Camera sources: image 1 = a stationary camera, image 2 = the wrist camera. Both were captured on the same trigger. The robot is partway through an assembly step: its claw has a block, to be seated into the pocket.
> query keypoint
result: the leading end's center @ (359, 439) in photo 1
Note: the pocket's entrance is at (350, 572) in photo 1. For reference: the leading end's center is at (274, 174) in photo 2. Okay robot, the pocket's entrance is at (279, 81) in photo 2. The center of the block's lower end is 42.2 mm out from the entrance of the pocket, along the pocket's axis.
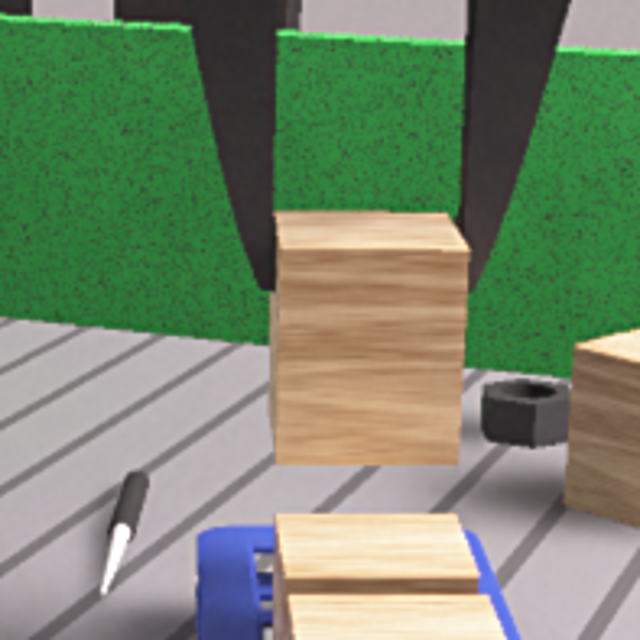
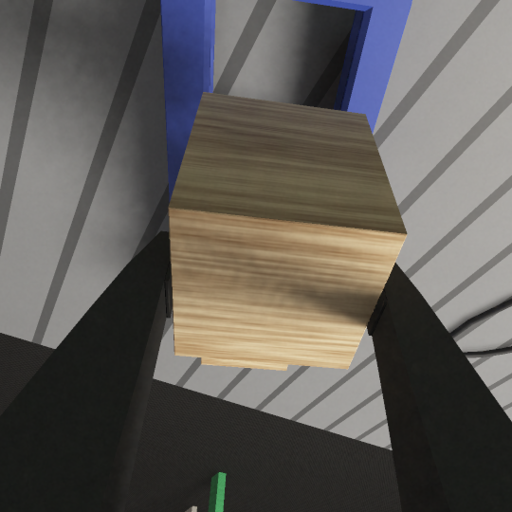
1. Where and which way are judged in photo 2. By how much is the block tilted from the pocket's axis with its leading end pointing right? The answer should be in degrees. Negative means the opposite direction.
0.0
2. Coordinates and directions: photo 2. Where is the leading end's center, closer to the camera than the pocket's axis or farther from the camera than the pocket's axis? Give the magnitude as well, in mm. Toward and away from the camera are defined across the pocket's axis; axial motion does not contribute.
farther, 13 mm
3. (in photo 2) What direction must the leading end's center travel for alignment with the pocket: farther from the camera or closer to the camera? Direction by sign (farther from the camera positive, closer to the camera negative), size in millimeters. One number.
-13
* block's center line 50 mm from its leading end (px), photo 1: (366, 251)
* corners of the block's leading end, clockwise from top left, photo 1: (268, 414), (437, 415), (458, 466), (276, 465)
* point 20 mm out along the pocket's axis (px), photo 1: (352, 503)
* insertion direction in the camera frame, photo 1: [-0.01, 0.94, 0.34]
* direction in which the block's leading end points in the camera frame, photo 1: [-0.01, 0.94, 0.34]
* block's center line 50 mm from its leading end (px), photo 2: (274, 286)
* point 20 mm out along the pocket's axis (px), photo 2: (279, 103)
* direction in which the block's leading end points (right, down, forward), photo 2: [0.00, -0.70, 0.71]
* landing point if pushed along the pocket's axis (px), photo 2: (274, 117)
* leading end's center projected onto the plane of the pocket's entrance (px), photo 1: (355, 590)
